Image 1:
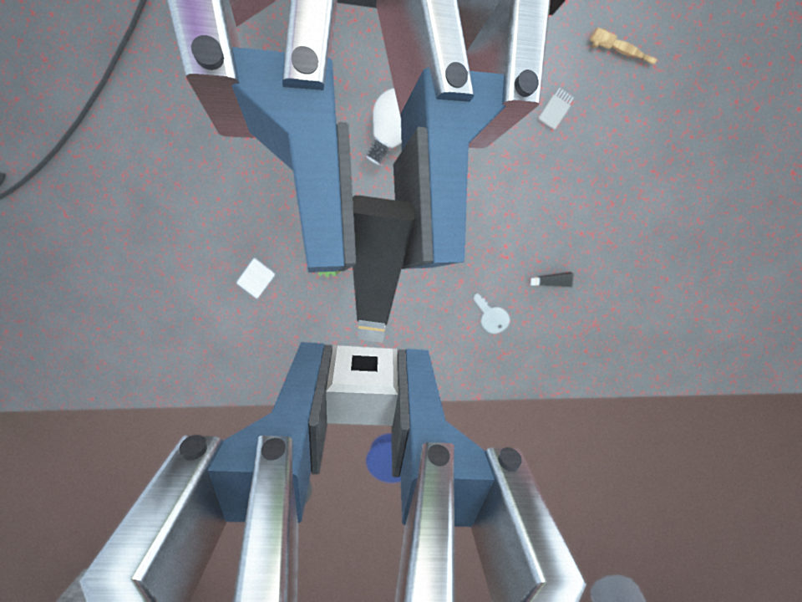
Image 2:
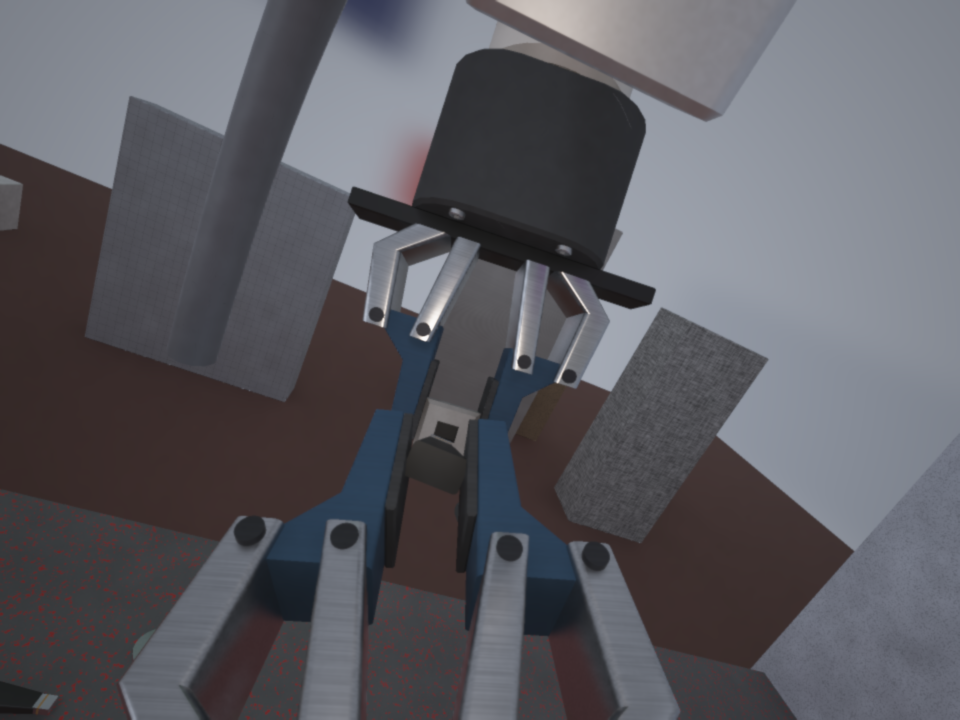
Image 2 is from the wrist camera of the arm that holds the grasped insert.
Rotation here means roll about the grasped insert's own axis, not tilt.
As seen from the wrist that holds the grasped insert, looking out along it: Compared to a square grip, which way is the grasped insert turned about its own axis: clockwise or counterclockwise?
clockwise
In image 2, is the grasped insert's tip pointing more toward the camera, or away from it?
away
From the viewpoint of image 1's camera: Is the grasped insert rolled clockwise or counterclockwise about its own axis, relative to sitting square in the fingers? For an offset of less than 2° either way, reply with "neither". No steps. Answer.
clockwise
